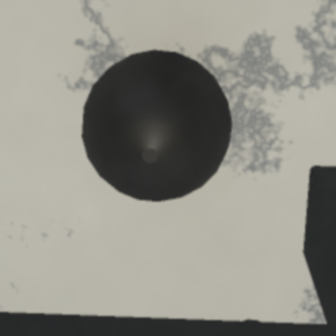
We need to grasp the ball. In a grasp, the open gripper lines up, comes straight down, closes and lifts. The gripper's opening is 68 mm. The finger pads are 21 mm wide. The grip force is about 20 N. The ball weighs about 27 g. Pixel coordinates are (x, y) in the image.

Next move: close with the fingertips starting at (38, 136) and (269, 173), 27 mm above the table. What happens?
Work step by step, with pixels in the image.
Way in: clear.
The fingers overlap it by 17 mm from their tips.
Width at the pads: 42 mm
Once gripped, the pads press on it about 10° from head-on.
Weight: about 27 g
Center of mass: (157, 124), 7 mm horizontally from the middle of where it's gripped
The pads can hold that.
Answer: It's held firmly, and lifts cleanly.
